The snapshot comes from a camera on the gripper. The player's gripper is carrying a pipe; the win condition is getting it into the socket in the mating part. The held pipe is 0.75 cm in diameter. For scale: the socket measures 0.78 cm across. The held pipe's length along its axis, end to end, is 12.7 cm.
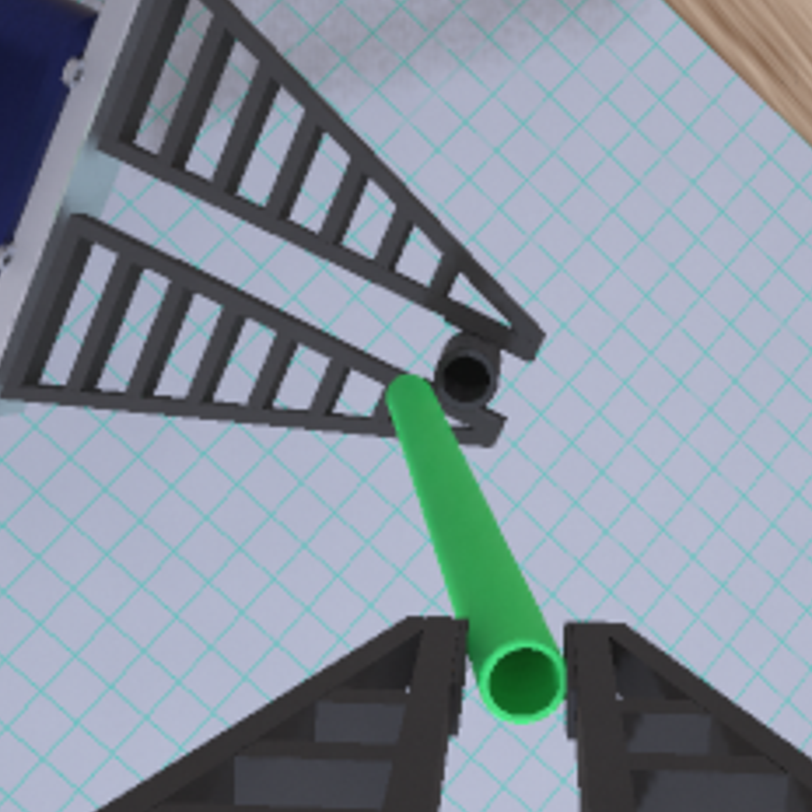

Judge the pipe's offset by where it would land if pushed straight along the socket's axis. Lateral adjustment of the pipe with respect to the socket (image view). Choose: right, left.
Right
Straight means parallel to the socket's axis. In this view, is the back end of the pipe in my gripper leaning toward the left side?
No
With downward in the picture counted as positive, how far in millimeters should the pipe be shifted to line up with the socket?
-2.6 mm
